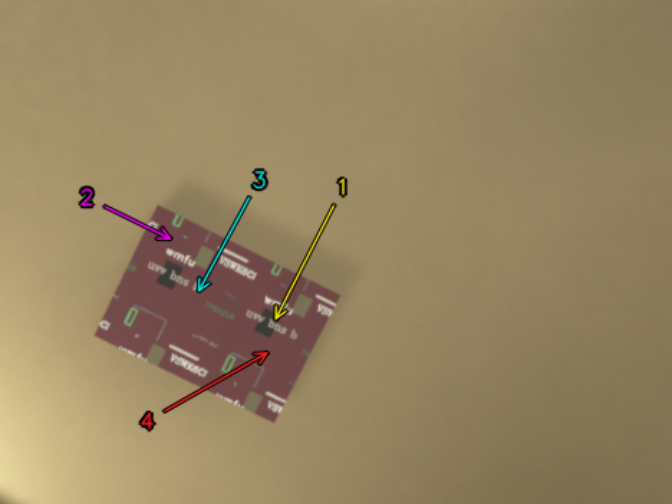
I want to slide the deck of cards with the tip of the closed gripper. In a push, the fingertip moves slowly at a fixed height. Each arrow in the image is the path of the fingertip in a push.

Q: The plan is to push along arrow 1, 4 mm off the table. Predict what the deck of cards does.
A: It slides, and turns clockwise by about 30° (seen from above).
